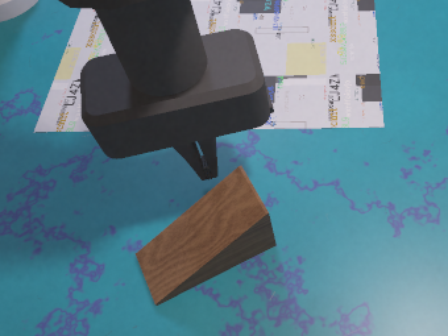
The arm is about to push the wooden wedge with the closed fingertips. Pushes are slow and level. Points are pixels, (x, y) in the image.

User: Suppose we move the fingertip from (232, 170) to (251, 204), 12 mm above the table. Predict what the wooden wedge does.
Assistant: It slides, and turns clockwise by about 20° (seen from above).
